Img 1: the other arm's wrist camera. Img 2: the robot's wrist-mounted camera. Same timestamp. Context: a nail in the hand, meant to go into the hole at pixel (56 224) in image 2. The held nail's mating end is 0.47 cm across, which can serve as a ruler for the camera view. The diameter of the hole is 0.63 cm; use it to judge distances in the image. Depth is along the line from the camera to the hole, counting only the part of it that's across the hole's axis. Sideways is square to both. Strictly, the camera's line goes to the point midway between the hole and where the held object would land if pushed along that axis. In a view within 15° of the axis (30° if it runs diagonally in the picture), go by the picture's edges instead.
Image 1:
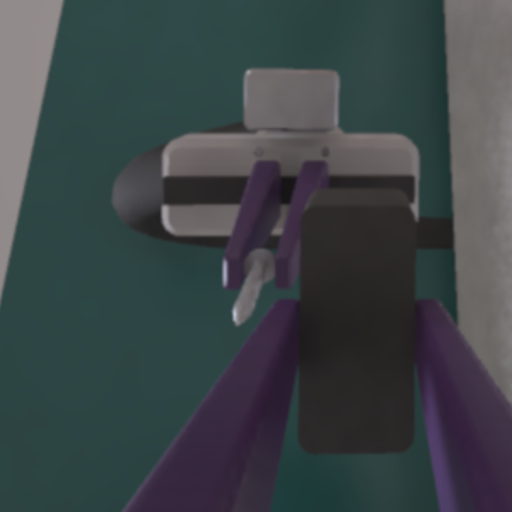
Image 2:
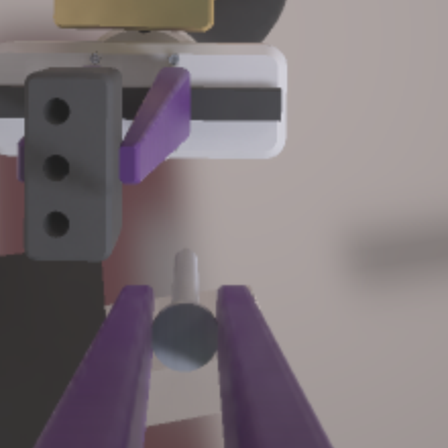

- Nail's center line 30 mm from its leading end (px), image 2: [185, 315]
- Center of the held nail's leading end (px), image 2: [185, 248]
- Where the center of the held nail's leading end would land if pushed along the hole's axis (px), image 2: [188, 226]
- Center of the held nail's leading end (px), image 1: [237, 324]
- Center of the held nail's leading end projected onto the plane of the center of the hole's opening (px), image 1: [221, 355]
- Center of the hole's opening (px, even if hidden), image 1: [368, 354]
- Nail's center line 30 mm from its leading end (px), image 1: [257, 274]
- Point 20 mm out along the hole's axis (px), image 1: [367, 312]
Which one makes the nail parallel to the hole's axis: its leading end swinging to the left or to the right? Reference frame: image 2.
Right
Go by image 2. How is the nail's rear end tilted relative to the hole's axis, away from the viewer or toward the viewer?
Toward
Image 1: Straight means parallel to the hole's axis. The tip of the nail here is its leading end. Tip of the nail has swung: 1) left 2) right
2
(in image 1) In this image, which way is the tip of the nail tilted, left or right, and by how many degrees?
Right, 2.4 degrees
